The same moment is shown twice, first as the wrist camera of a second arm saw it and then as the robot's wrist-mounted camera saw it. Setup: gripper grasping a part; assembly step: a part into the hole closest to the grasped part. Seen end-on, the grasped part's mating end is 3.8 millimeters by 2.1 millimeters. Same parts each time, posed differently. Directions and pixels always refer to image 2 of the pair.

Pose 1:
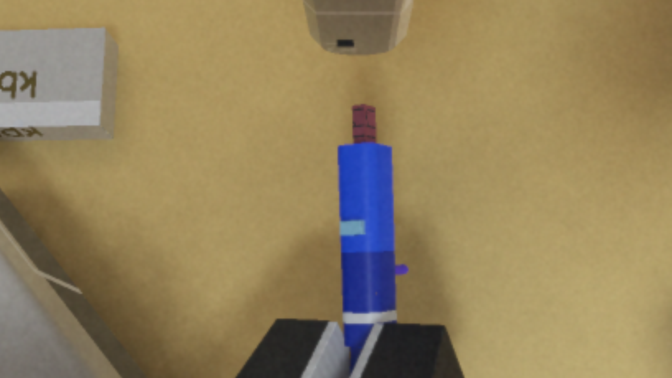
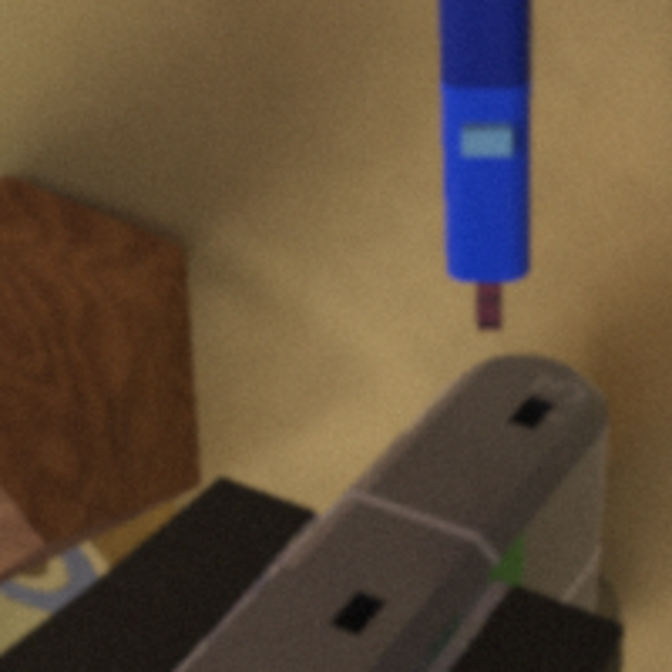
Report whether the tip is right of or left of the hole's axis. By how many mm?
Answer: 3.7 mm left

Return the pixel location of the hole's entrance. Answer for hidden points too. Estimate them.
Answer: [531, 412]

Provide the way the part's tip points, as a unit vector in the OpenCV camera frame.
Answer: [0.03, 0.77, 0.64]

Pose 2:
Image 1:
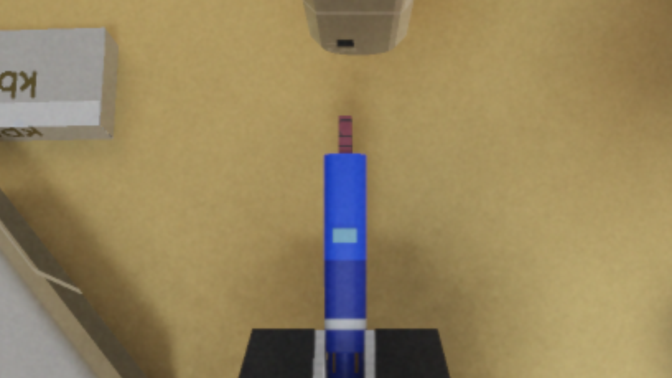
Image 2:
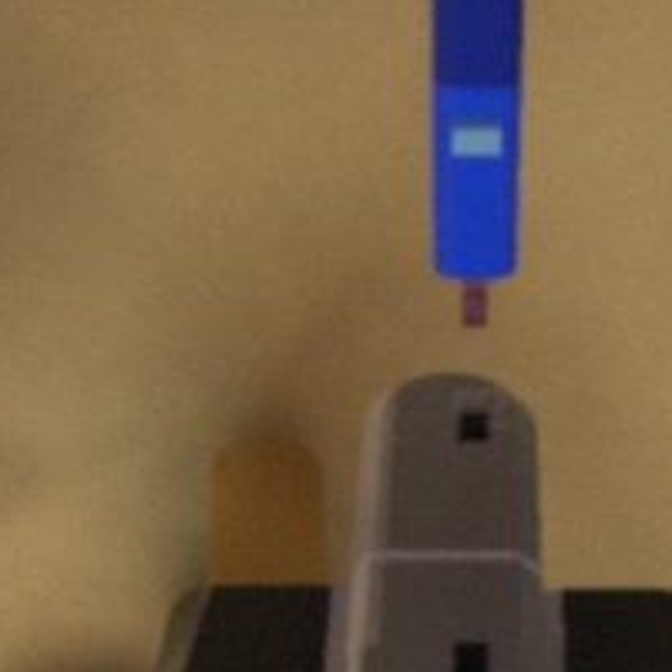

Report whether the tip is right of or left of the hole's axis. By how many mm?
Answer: 0.0 mm

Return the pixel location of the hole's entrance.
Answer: [473, 426]

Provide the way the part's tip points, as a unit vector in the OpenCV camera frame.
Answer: [0.00, 0.75, 0.66]

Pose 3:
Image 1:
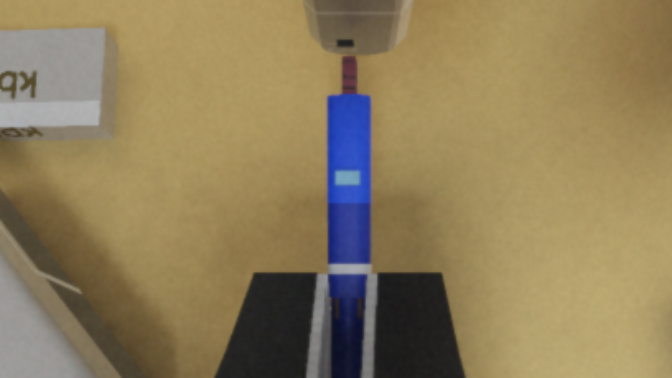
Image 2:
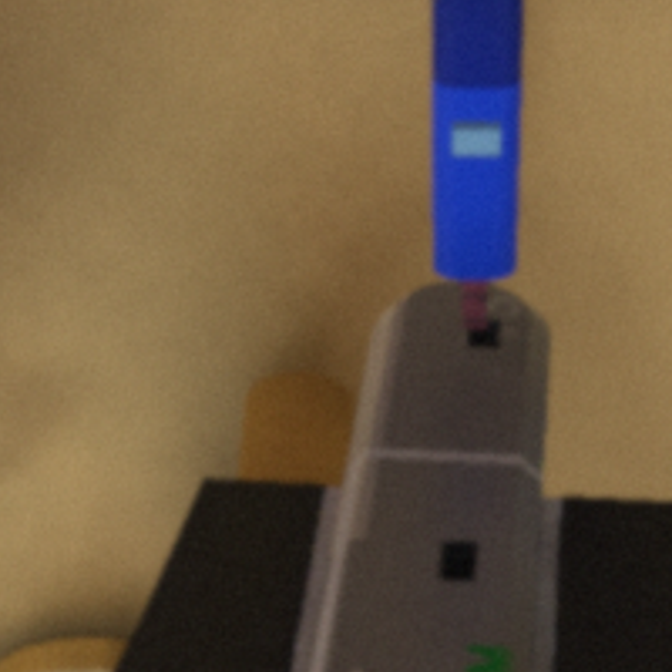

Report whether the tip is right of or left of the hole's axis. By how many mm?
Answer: 0.8 mm left

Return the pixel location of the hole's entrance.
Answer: [483, 333]

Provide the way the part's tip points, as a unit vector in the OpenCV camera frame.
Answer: [0.00, 0.75, 0.66]

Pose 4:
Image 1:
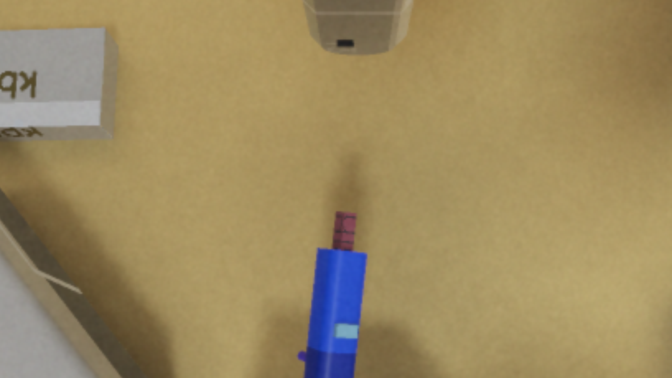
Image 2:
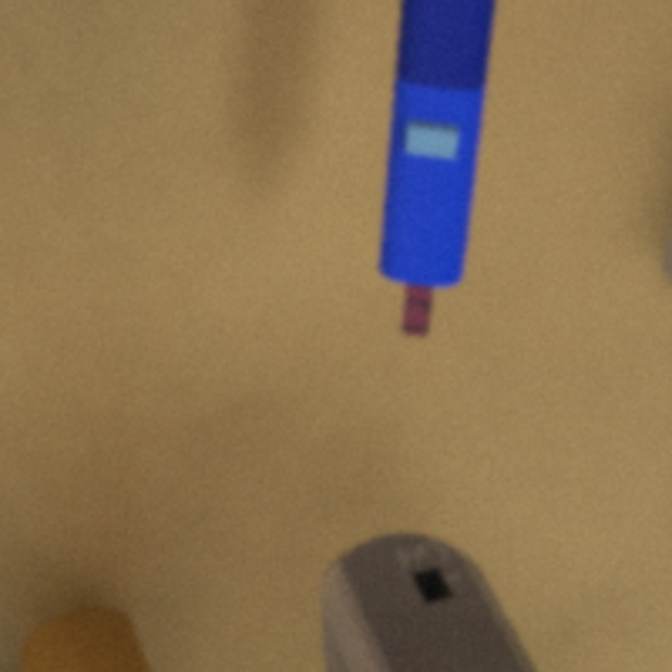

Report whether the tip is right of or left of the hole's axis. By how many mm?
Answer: 1.0 mm left

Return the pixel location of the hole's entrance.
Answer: [431, 585]

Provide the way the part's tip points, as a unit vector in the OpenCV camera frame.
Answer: [-0.10, 0.78, 0.62]

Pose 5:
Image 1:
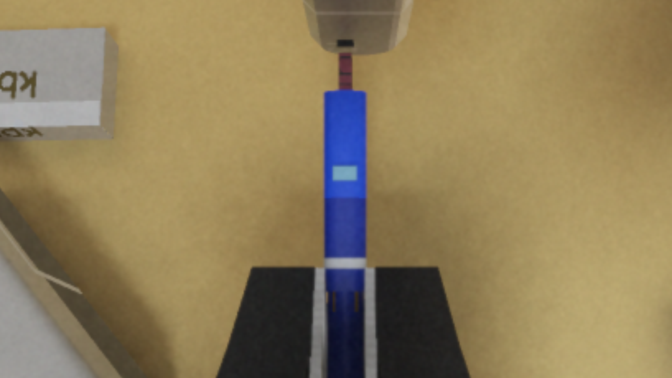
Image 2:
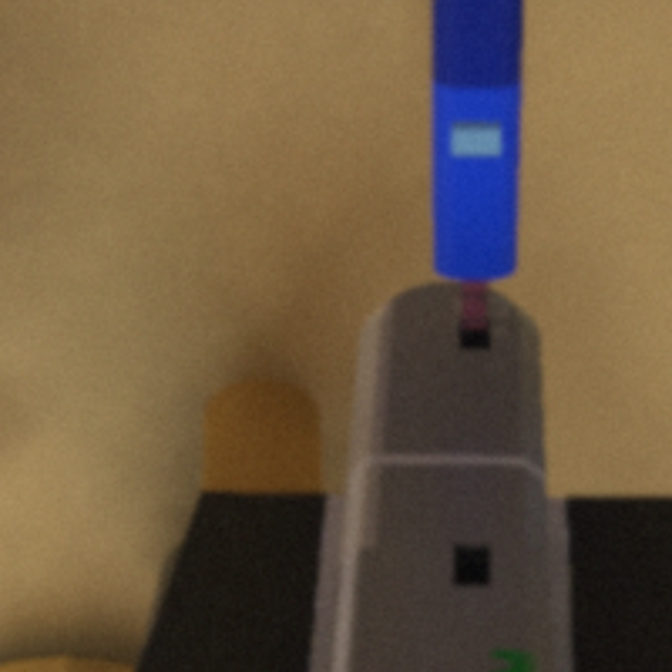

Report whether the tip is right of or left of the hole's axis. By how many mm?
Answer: 0.0 mm

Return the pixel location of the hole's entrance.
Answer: [474, 334]

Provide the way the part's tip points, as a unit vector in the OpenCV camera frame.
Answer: [0.00, 0.75, 0.66]
